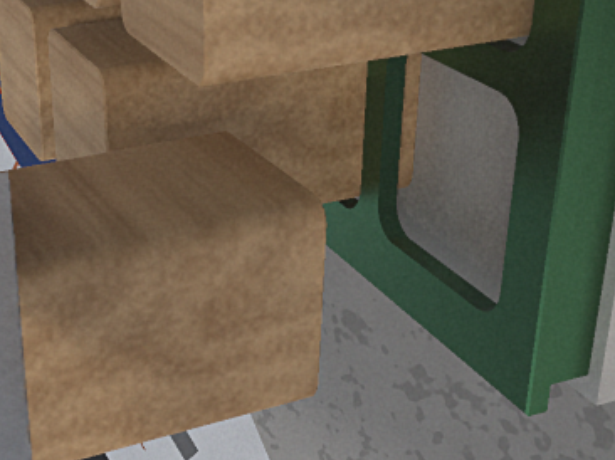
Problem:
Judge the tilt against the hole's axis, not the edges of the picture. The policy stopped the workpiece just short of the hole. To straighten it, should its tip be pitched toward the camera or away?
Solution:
Its tip should be pitched toward the camera.

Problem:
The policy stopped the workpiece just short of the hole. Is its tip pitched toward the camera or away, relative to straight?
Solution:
Its tip is pitched away from the camera.

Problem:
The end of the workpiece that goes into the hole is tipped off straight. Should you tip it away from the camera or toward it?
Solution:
toward

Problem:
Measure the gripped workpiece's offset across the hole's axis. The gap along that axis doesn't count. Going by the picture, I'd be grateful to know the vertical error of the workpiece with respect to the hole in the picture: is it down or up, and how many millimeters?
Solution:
Down, 8.1 mm

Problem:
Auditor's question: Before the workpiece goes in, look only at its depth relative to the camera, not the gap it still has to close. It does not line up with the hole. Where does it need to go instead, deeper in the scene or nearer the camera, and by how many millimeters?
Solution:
Deeper in the scene, 3.9 mm
